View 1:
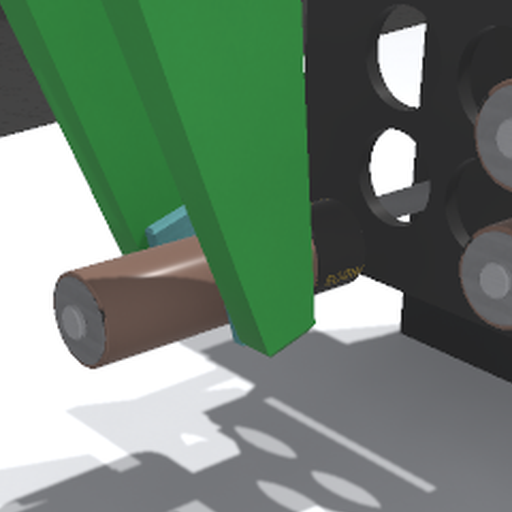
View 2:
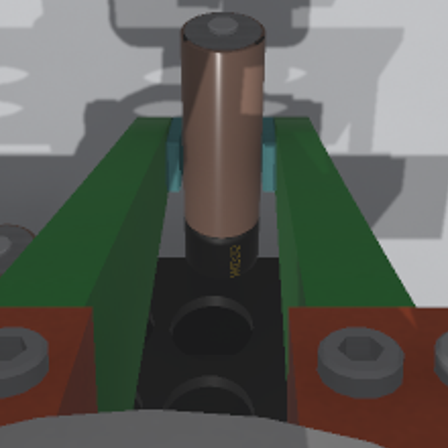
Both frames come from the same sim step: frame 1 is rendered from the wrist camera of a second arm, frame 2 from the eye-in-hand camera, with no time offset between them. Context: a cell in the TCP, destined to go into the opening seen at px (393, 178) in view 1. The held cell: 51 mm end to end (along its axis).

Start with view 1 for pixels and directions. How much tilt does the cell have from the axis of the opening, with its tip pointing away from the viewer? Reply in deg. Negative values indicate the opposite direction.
-1
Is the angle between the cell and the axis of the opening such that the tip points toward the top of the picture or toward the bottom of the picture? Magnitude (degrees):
0°
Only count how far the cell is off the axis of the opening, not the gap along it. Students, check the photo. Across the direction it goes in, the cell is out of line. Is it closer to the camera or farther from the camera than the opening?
Farther
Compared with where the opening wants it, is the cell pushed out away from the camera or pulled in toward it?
Pushed out
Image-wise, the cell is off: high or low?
Low
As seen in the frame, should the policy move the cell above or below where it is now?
Above
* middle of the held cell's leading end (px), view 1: [336, 241]
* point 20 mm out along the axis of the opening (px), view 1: [303, 204]
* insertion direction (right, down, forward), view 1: [0.77, -0.32, 0.55]
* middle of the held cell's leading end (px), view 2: [221, 253]
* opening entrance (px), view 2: [211, 327]
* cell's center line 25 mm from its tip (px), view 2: [222, 150]
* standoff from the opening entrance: 10.5 mm
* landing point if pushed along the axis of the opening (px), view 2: [222, 292]
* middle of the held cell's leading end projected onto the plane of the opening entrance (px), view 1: [381, 227]
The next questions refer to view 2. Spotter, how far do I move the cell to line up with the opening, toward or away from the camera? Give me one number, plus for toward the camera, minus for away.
+8.9 mm
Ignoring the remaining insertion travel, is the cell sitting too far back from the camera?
Yes.
